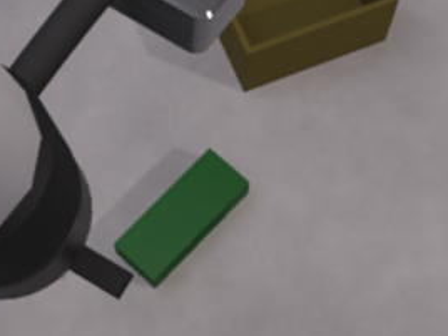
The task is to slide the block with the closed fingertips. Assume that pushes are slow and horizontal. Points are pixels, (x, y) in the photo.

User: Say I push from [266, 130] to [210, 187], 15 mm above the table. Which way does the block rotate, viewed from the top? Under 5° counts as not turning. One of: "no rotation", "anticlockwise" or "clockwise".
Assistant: no rotation
